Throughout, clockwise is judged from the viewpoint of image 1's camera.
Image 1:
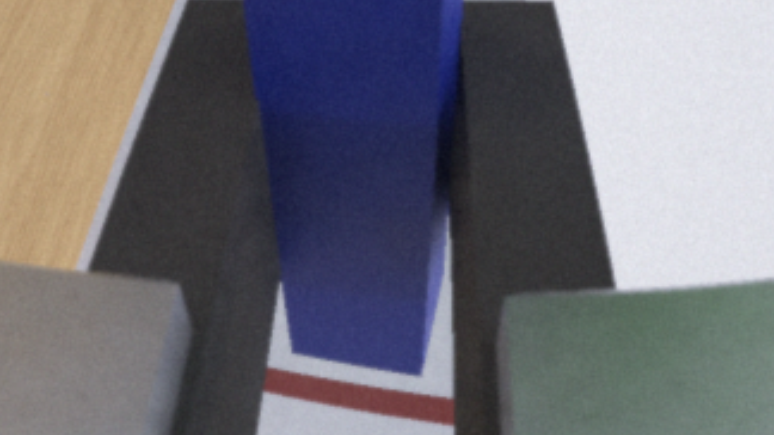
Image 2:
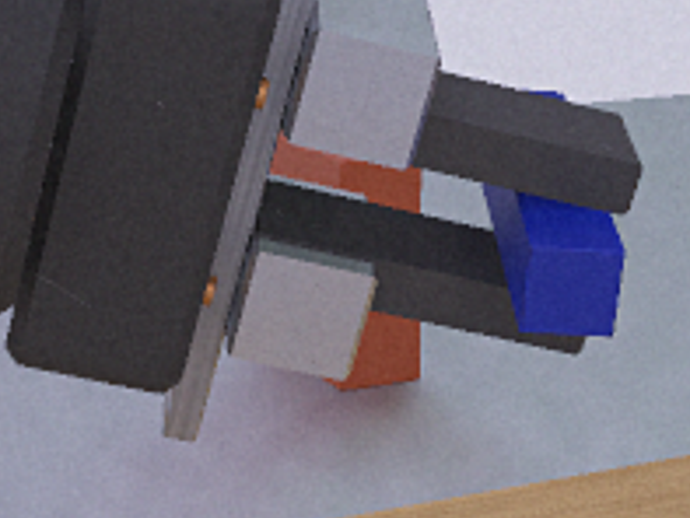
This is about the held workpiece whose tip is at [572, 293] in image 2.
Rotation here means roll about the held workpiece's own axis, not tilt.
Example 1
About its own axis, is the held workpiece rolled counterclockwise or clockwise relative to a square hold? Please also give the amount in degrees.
clockwise, 10 deg
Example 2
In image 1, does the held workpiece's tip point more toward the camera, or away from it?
away
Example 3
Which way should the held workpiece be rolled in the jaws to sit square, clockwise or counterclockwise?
counterclockwise
